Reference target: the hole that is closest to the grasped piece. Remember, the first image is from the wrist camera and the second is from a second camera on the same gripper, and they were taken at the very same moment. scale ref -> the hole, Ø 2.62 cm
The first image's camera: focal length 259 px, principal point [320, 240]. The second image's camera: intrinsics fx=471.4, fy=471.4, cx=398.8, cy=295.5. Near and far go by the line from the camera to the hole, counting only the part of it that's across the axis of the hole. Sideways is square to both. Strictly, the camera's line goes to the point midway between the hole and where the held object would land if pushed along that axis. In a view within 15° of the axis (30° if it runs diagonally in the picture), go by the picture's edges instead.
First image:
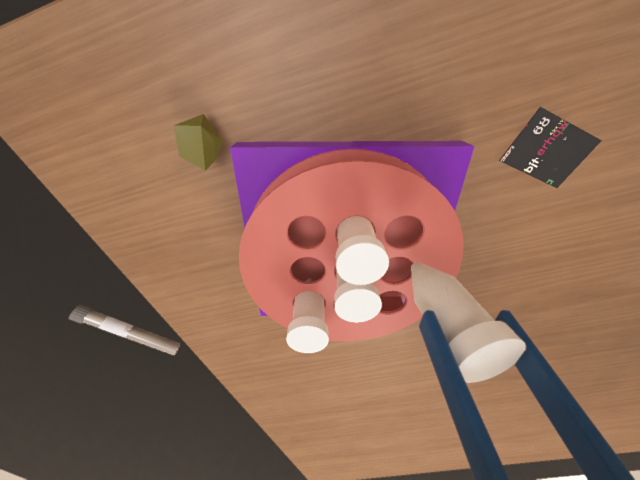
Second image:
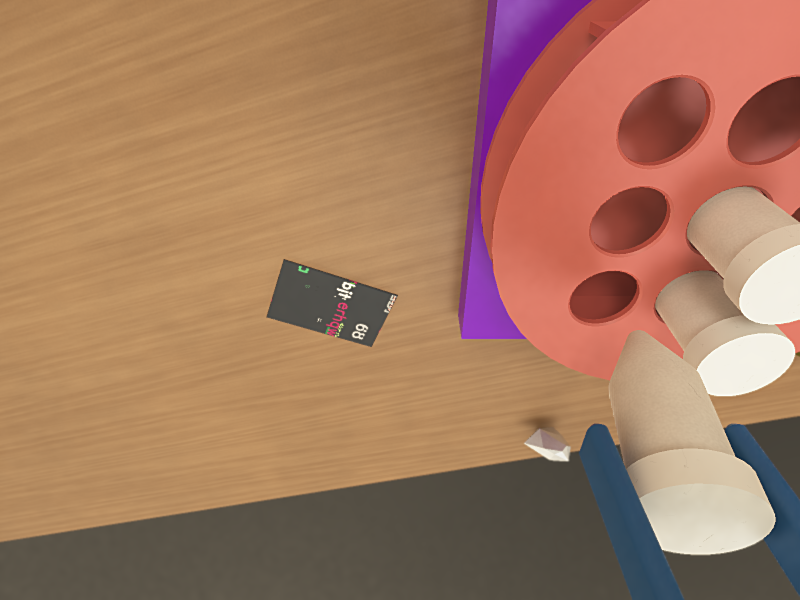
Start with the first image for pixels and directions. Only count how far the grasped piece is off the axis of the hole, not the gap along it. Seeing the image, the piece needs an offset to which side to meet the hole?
The right

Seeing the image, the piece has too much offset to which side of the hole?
The left

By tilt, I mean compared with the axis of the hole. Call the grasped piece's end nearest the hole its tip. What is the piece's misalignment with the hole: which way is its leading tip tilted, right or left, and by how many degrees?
Left, 8 degrees

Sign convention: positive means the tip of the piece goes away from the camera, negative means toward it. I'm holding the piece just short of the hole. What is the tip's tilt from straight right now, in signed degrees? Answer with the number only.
-7

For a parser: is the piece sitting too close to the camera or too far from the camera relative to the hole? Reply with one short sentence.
It is too far from the camera.

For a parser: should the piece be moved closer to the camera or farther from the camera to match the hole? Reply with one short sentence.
It should be moved closer to the camera.
